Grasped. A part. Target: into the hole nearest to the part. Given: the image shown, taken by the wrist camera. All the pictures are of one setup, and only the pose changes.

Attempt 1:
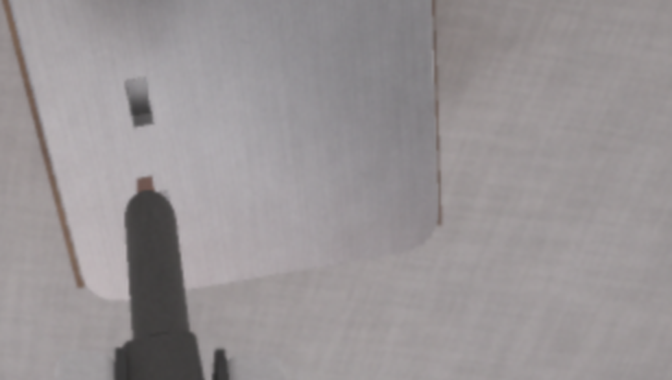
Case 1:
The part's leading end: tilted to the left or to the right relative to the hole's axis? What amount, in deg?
0 degrees
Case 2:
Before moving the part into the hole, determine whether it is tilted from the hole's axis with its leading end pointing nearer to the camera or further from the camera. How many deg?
0 degrees
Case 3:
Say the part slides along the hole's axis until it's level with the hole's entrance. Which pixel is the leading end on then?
(139, 102)
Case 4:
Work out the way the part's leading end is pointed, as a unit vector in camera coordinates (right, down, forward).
[-0.02, -0.63, 0.78]

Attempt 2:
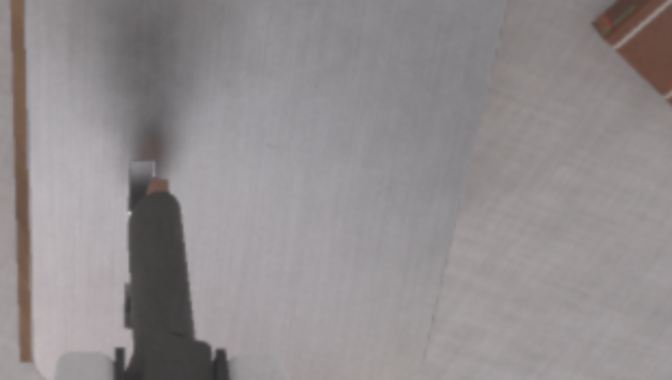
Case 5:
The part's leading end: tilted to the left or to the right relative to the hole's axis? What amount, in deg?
0 degrees
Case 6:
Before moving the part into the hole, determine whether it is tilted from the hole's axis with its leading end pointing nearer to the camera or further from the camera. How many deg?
0 degrees
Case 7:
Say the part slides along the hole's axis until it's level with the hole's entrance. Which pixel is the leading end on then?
(151, 189)
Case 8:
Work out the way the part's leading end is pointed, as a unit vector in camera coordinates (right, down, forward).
[-0.01, -0.62, 0.78]

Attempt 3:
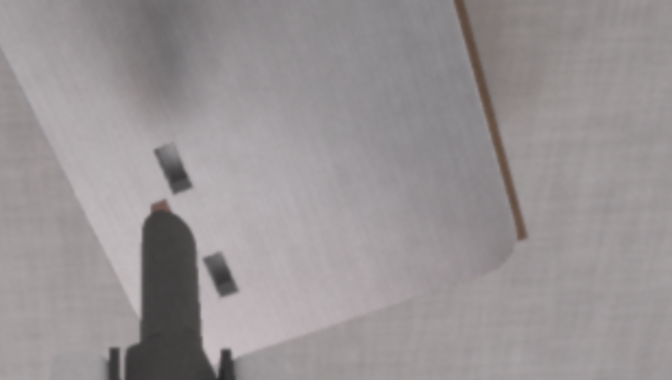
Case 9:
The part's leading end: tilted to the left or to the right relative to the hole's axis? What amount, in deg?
Right, 1 degree
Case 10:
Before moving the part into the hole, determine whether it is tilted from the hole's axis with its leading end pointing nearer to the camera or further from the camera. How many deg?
Further, 3 degrees
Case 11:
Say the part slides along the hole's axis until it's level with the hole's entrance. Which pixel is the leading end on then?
(165, 162)
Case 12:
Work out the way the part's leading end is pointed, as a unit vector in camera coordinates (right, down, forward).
[0.03, -0.55, 0.84]

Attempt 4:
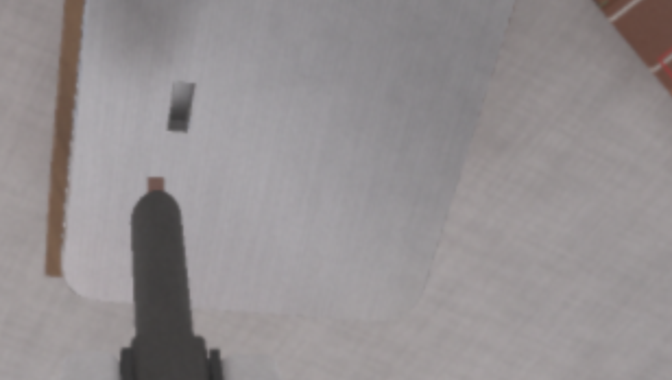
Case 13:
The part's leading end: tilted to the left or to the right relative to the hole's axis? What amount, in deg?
0 degrees
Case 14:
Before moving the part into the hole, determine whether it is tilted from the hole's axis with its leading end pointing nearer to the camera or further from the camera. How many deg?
0 degrees
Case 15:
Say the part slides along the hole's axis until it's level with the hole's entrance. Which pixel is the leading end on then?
(148, 122)
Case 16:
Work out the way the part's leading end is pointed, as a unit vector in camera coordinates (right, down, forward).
[-0.01, -0.62, 0.78]

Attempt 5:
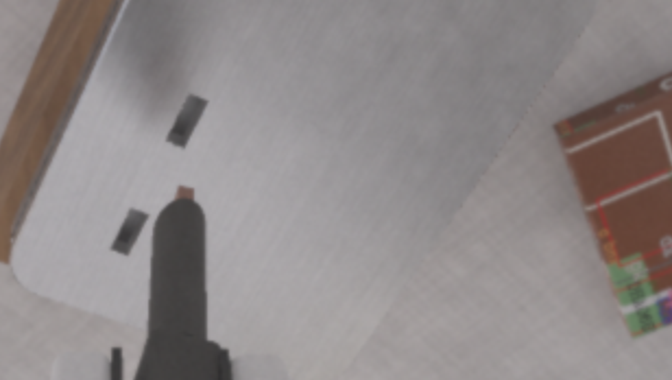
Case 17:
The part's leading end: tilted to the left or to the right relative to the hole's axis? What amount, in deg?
Right, 4 degrees
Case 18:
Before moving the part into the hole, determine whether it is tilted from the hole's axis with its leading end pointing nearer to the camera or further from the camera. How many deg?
Further, 2 degrees
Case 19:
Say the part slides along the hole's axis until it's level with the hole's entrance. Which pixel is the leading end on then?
(172, 152)
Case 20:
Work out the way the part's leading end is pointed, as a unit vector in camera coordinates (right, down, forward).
[0.06, -0.60, 0.80]

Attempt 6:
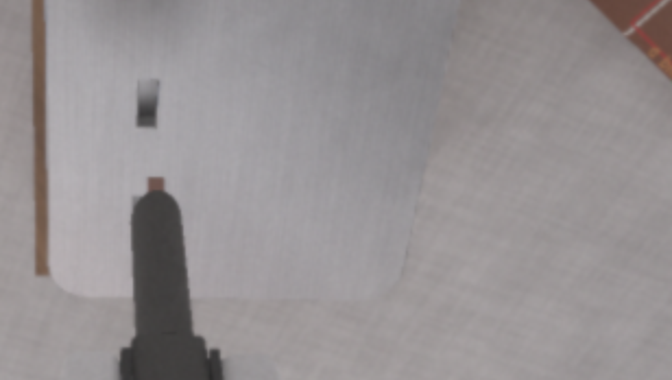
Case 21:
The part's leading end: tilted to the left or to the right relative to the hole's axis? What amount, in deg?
0 degrees
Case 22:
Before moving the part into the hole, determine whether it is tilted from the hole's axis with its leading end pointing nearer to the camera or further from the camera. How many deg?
0 degrees
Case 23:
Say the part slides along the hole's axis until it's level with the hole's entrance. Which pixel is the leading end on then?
(147, 105)
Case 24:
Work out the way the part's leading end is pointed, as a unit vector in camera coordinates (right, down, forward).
[-0.01, -0.62, 0.78]

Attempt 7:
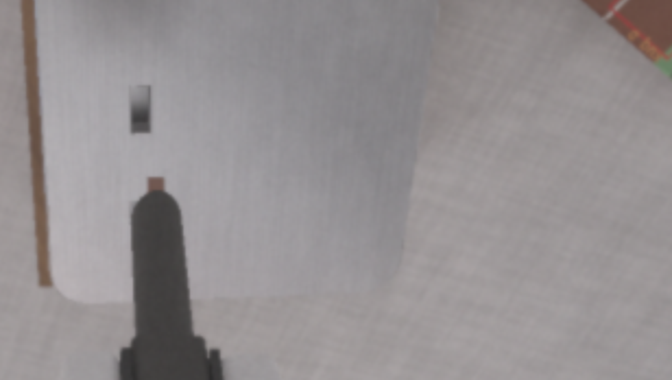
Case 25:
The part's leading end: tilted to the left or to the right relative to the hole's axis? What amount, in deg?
Right, 2 degrees
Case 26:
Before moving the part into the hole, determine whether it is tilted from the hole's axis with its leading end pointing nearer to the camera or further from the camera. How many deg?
Nearer, 1 degree
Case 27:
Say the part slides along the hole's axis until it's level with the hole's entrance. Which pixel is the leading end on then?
(140, 100)
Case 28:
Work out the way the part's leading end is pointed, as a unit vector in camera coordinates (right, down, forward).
[-0.01, -0.62, 0.78]

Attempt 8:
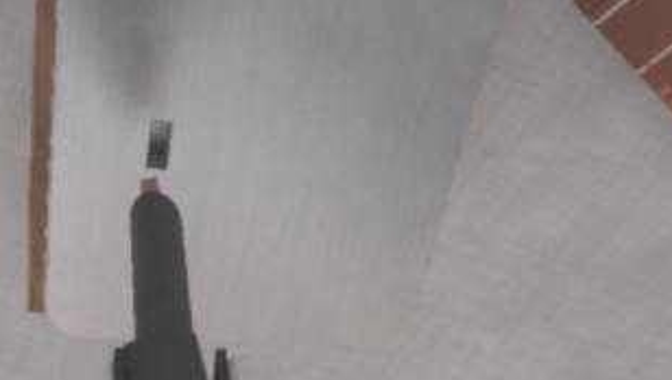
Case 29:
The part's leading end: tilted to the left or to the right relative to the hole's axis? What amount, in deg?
Right, 2 degrees
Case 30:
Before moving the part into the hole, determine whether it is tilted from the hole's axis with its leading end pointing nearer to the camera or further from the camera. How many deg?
Further, 2 degrees
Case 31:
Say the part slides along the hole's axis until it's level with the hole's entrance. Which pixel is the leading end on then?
(147, 145)
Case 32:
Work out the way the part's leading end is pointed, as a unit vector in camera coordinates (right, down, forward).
[-0.01, -0.62, 0.78]
